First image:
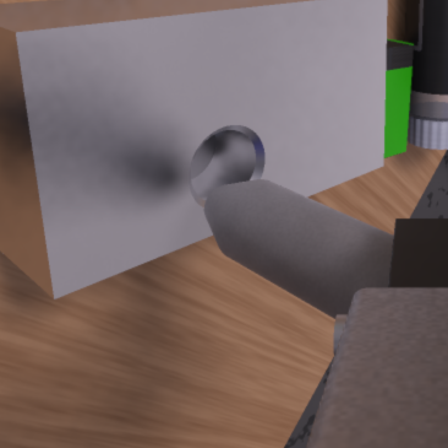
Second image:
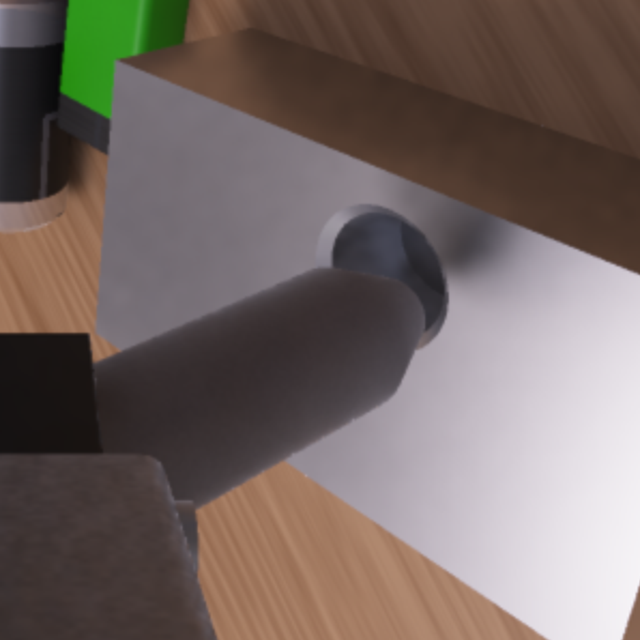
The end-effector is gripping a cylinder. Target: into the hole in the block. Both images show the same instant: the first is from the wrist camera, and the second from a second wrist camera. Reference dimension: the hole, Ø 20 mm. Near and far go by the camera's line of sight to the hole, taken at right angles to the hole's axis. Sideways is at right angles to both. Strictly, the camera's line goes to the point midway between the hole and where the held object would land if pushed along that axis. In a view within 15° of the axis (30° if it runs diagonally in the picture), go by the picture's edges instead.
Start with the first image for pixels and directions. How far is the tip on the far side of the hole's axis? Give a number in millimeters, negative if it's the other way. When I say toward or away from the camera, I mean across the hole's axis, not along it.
-5.7
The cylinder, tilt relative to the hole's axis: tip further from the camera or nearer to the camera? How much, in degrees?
1° nearer
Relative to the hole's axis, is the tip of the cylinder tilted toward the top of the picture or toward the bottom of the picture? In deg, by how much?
0°
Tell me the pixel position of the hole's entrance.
[228, 168]
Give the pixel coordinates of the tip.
[221, 204]
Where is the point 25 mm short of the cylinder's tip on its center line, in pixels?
[289, 238]
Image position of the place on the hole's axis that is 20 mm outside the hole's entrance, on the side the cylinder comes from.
[277, 190]
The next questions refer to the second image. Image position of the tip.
[394, 311]
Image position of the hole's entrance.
[378, 279]
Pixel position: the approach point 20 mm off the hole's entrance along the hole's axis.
[294, 319]
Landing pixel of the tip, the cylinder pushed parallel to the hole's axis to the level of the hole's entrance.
[439, 288]
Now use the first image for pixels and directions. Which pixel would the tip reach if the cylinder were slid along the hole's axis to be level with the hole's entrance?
[195, 190]
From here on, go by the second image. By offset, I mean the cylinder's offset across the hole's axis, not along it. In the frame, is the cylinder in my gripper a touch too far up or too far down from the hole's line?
down
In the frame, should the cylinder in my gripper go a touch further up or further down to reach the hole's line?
up
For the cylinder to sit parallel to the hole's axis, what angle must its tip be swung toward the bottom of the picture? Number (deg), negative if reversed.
-1
